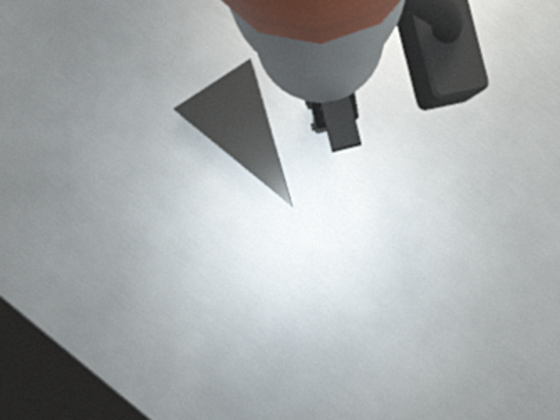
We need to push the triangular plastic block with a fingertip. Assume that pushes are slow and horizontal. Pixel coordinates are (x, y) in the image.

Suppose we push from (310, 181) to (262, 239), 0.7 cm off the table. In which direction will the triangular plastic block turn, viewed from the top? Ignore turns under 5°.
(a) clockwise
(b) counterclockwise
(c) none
a
